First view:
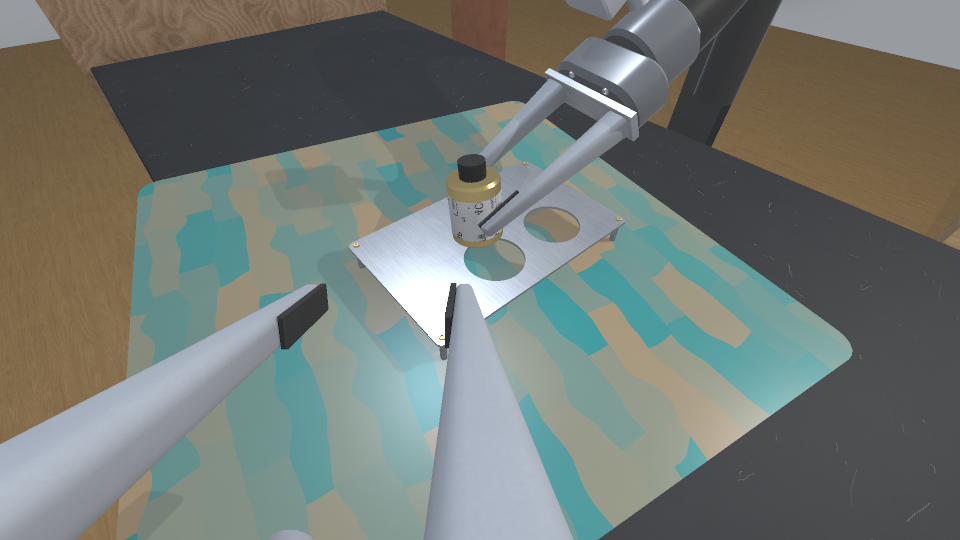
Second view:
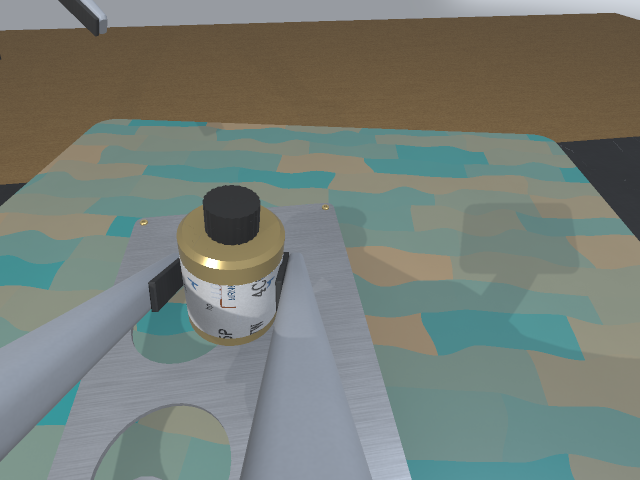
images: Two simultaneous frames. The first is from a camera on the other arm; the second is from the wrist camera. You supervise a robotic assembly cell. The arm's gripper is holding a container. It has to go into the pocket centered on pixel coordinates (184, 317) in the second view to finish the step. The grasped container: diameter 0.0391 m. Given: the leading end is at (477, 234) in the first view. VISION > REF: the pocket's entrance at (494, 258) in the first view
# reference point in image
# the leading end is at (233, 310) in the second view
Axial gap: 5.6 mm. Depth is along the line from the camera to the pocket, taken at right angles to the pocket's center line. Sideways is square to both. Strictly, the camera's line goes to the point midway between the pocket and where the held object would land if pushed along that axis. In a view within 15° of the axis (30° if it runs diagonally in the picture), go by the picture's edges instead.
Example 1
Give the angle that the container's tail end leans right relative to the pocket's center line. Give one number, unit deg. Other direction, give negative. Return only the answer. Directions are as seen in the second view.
7
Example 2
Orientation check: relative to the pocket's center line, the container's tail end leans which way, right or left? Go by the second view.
right
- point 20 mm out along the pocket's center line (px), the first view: (495, 238)
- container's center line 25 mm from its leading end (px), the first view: (475, 207)
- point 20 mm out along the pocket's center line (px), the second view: (173, 290)
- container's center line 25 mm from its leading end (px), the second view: (233, 273)
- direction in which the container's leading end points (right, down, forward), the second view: [-0.15, 0.74, 0.66]
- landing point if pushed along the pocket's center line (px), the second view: (235, 317)
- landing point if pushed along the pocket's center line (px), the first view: (477, 240)
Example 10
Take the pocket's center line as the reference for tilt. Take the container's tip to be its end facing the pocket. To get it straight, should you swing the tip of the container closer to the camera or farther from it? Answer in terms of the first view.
farther
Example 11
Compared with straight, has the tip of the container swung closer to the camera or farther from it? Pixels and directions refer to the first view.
closer
